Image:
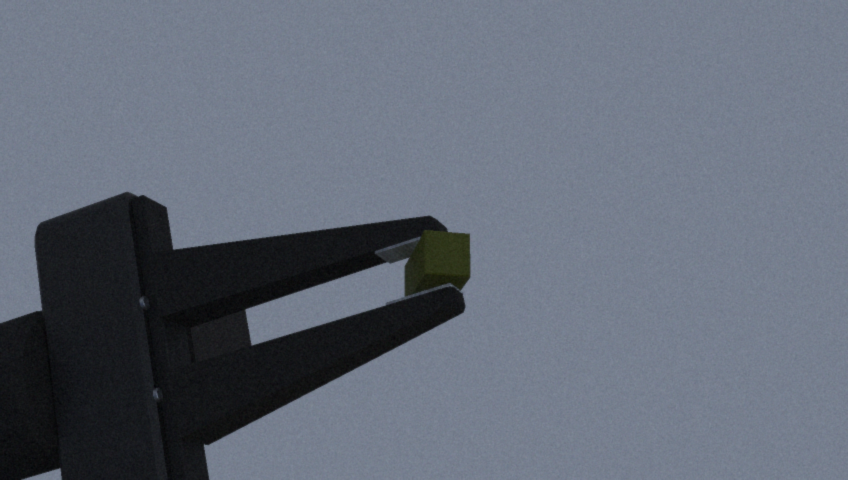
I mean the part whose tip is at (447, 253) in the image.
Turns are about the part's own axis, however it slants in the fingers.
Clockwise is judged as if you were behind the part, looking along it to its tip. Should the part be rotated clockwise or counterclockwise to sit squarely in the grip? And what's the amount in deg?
Clockwise, 12°
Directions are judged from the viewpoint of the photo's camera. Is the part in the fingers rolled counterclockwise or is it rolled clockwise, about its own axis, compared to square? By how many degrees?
Clockwise, 12°
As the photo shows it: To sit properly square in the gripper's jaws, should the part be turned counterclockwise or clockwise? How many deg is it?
Counterclockwise, 12°
